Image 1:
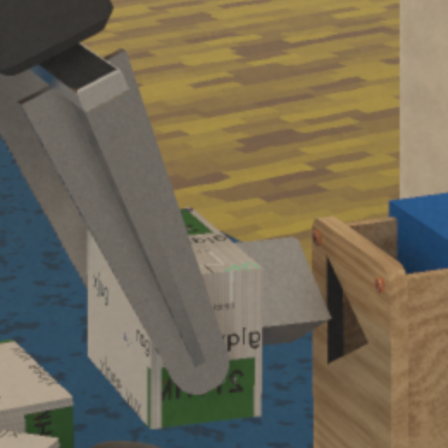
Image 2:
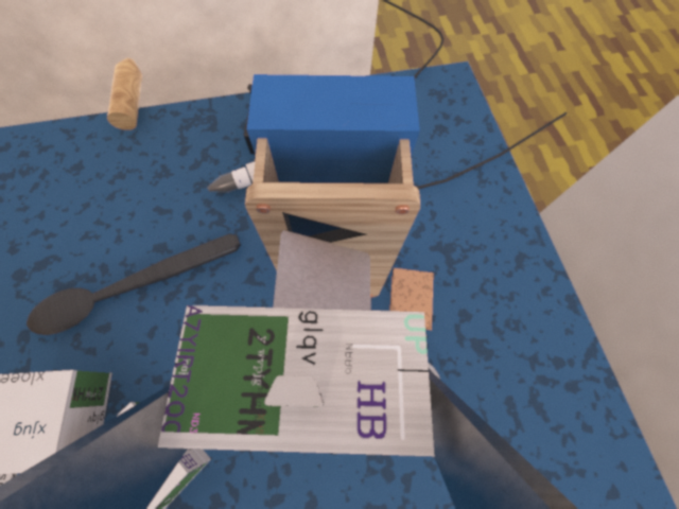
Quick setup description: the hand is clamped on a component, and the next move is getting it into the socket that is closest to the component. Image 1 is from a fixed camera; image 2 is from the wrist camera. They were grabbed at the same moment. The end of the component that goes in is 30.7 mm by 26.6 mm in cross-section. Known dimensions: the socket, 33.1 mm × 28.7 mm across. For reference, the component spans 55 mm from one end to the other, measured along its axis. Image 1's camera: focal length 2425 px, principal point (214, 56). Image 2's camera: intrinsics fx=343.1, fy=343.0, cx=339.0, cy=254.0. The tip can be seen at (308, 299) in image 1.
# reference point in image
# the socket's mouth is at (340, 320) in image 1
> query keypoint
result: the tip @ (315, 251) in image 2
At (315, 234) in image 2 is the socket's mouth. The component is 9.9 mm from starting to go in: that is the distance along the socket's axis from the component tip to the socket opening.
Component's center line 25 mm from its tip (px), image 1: (222, 308)
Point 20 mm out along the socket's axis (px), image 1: (273, 330)
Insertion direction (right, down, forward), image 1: [0.94, -0.11, 0.34]
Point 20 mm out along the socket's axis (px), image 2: (313, 287)
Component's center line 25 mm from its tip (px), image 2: (311, 328)
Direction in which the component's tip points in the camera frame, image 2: [0.03, -0.92, 0.39]
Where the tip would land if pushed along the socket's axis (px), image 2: (316, 224)
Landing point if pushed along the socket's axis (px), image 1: (341, 294)
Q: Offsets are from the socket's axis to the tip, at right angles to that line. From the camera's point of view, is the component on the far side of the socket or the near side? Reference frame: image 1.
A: The near side
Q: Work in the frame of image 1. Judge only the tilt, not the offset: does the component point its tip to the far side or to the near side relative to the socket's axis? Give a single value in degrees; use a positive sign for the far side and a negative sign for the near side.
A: -1
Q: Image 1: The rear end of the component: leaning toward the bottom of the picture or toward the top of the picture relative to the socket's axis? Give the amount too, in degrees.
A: Up, 2 deg
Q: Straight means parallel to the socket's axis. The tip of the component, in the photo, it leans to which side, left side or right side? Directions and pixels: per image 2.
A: right
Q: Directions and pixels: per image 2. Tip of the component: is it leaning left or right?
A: Right.
